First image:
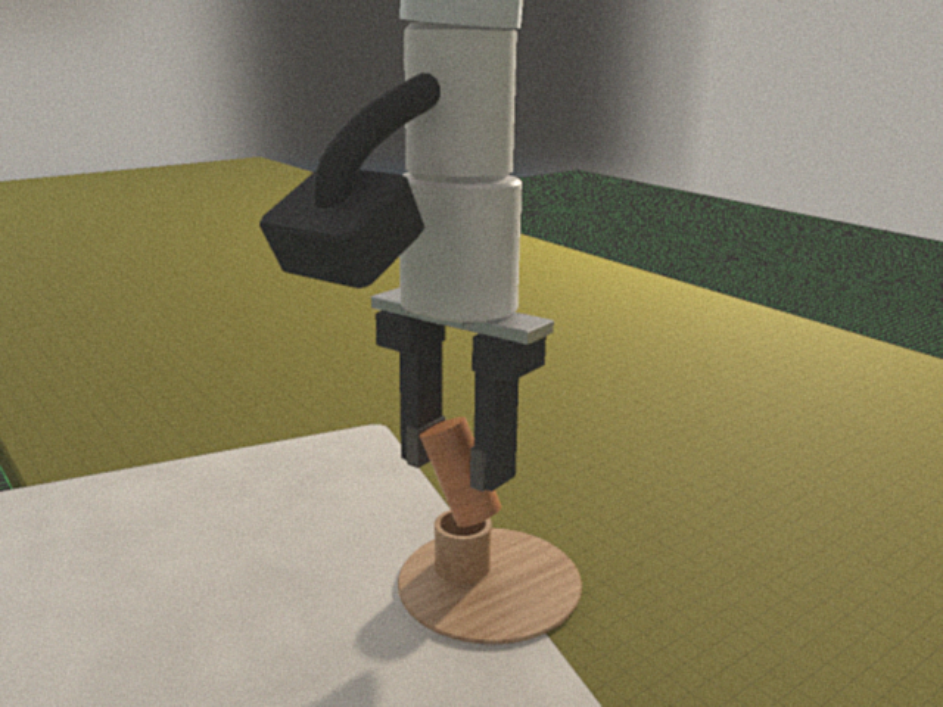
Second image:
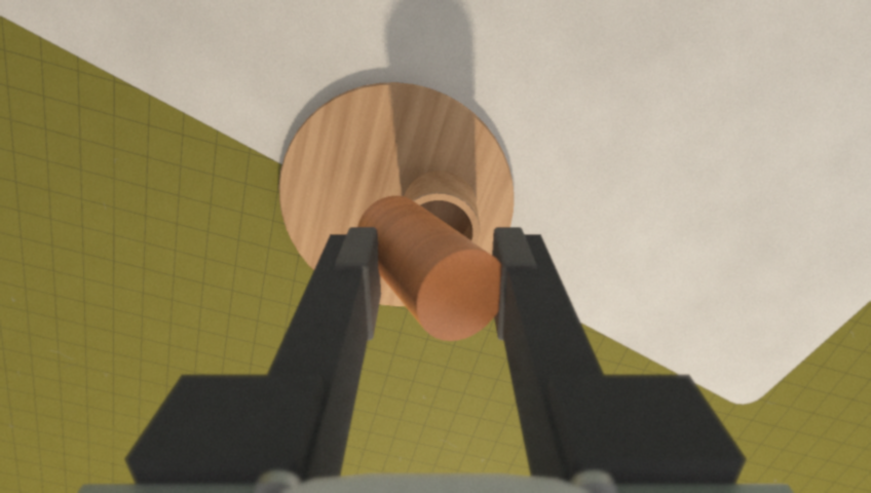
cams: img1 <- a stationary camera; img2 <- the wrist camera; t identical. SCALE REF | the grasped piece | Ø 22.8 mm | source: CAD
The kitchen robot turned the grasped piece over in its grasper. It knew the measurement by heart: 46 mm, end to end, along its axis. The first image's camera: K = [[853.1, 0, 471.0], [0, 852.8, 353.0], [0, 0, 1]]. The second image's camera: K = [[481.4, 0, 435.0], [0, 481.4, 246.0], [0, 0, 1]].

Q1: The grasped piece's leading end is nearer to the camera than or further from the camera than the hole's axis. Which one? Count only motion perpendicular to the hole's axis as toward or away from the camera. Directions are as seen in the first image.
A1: Nearer
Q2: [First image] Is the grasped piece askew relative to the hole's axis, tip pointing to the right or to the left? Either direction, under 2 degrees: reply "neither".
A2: Right
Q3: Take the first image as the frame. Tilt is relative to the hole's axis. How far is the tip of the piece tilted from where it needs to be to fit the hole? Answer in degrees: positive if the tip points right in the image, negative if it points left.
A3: +22°
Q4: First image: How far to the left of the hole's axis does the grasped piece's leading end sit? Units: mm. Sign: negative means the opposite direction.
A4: -7.8
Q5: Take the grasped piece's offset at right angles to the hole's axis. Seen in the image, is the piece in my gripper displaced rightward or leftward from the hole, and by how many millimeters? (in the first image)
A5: Rightward, 7.8 mm
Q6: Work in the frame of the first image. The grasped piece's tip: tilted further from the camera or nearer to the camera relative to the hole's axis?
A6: Nearer
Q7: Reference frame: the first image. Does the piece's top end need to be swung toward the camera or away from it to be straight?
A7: The top end needs to be swung toward the camera.
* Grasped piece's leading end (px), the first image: (479, 515)
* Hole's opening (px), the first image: (462, 522)
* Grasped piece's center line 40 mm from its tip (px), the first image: (447, 438)
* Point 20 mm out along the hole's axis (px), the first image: (462, 487)
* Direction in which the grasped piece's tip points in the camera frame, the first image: [0.37, 0.92, 0.11]
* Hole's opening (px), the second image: (438, 232)
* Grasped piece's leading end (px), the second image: (392, 231)
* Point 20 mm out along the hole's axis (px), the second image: (437, 259)
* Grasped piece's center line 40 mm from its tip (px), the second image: (451, 285)
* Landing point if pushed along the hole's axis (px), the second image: (396, 216)
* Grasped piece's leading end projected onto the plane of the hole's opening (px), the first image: (478, 537)
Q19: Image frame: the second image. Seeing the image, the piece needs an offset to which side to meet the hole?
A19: The right
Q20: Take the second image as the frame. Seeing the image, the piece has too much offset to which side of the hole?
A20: The left
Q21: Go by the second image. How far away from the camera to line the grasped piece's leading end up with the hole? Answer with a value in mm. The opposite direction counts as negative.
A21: 3.6
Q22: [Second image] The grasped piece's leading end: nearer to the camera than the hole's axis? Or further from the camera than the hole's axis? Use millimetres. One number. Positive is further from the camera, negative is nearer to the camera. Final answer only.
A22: -3.6
